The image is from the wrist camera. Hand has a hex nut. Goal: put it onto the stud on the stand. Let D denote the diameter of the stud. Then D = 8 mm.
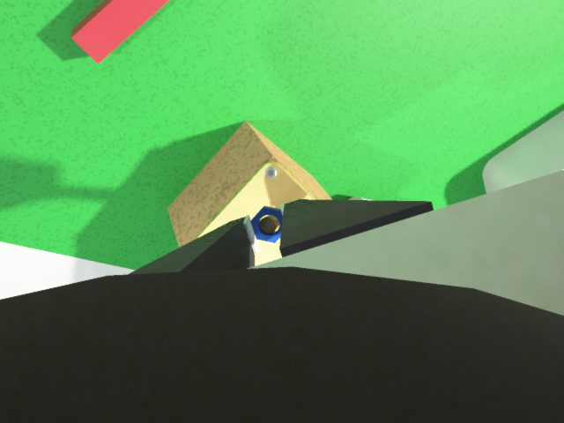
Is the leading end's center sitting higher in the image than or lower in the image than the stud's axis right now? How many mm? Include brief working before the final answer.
Leading end at (269, 222), stud at (267, 226)
Gap along the axis ≈ 1.5 mm
Pushed straight on, it lands at (270, 222)
Its miss has a component of 4.1 px up in the image
Scale that way ≈ 2.45 px/mm
Offset = 4.1 / 2.45 = 1.7 mm
Final answer: 1.7 mm higher

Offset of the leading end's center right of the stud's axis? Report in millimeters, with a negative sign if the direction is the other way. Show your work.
Leading end at (269, 222), stud at (267, 226)
Gap along the axis ≈ 1.5 mm
Pushed straight on, it lands at (270, 222)
Its miss has a component of 3.5 px right
Scale that way ≈ 2.41 px/mm
Offset = 3.5 / 2.41 = 1.5 mm
Final answer: 1.5

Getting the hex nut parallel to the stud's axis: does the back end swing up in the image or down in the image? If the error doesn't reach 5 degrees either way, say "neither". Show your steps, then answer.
Leading end at (269, 222)
10 mm back along its center line: (268, 226)
If it were straight, that would be at (264, 225)
The difference has a component of 1.1 px down in the image
At about 2.61 px/mm, that's 1.1 / 2.61 = 0.4 mm
Its back end leans asin(0.4 / 10) = 2° that way, so its leading end points up in the image
Final answer: neither

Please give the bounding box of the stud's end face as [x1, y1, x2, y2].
[258, 217, 276, 235]

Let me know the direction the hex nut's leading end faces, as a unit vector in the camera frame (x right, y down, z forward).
[0.04, -0.12, 0.99]
